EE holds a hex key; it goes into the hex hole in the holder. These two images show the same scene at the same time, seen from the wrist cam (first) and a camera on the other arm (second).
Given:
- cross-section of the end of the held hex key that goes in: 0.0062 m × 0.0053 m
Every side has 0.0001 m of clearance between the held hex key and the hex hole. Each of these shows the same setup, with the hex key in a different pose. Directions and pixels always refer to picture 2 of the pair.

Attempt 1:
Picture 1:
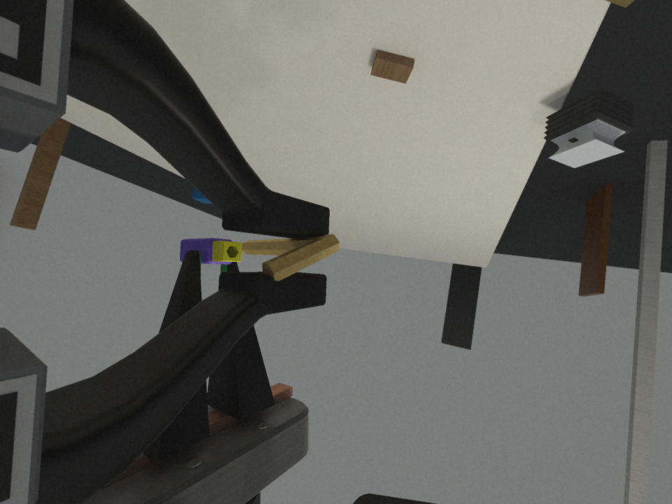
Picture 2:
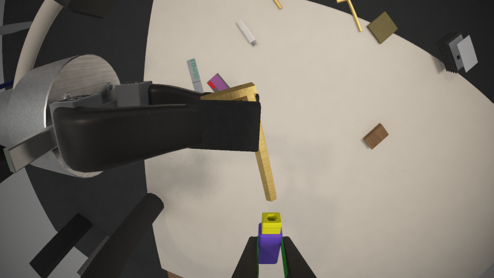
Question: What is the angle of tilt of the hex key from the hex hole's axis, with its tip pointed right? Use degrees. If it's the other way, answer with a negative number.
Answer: 14

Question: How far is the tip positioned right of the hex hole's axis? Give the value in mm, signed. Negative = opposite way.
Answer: -1.1

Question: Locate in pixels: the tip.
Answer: (271, 198)

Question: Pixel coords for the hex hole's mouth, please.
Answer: (271, 217)

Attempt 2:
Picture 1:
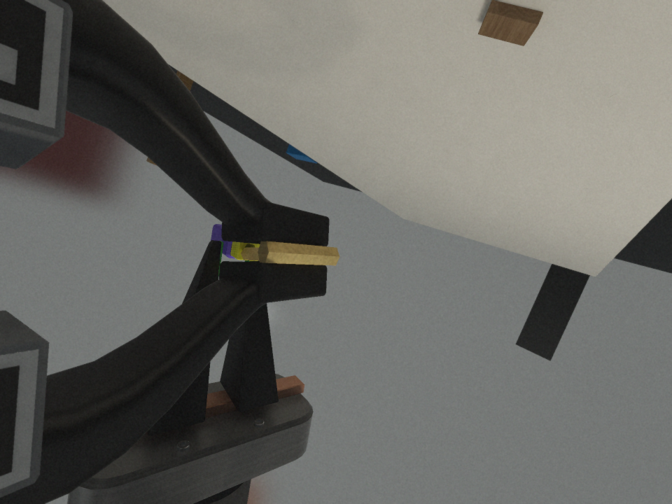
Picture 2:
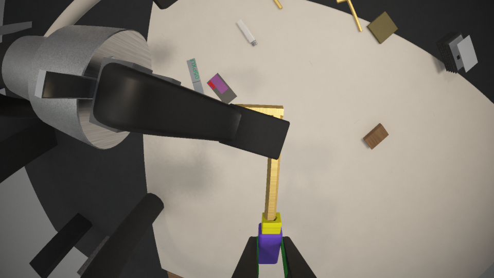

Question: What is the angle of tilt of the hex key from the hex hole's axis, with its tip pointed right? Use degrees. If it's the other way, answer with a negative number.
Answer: 1

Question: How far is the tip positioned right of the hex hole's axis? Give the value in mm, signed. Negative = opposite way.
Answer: -1.0

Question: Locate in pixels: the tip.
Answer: (269, 218)

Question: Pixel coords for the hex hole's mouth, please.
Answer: (271, 217)

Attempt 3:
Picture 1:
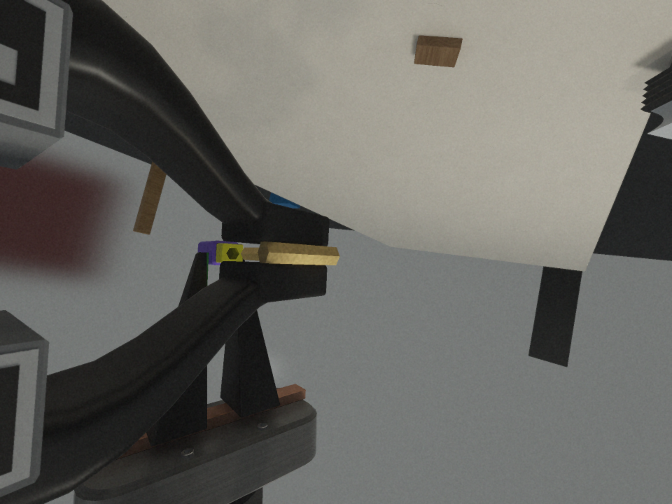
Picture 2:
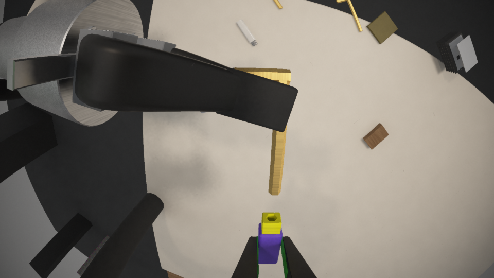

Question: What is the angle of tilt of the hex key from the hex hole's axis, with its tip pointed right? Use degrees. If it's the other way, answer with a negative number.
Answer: 0

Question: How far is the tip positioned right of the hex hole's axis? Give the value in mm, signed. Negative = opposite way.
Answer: 0.0

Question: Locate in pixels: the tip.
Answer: (274, 192)

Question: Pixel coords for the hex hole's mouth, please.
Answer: (271, 217)
